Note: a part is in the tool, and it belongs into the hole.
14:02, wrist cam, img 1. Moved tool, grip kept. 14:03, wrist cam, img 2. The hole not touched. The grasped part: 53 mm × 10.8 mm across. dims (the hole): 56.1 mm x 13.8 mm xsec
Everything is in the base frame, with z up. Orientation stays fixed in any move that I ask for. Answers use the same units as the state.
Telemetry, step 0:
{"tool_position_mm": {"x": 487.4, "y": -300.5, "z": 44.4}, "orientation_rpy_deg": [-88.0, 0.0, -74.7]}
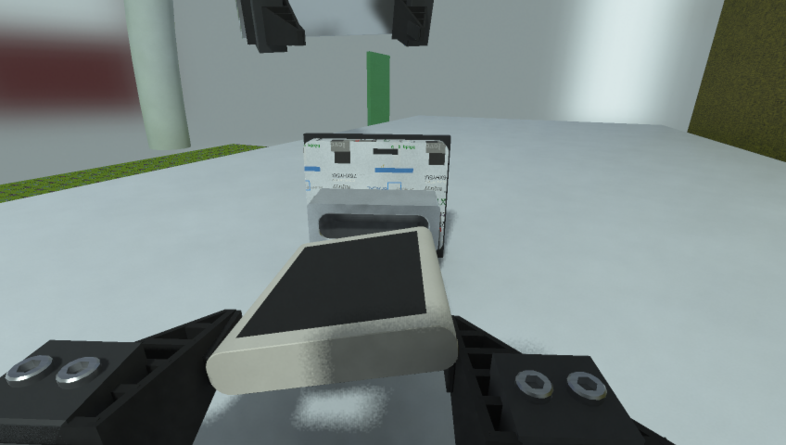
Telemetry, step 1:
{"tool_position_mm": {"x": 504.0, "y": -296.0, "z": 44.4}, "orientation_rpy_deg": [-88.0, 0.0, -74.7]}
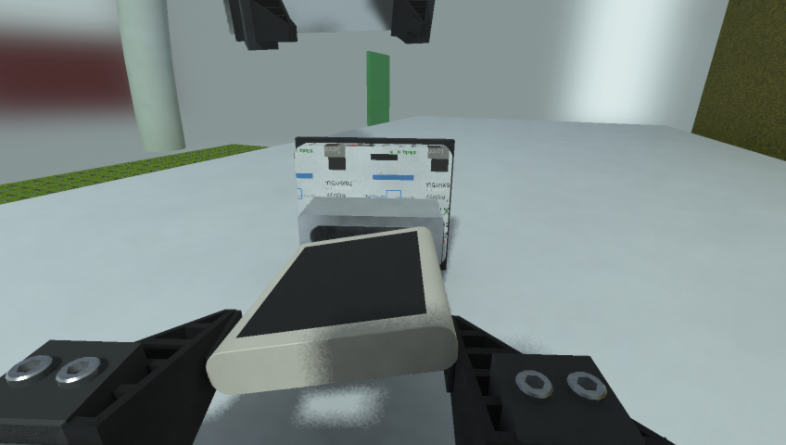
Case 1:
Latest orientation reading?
[-88.0, 0.0, -74.7]

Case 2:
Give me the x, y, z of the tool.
{"x": 504.0, "y": -296.0, "z": 44.4}
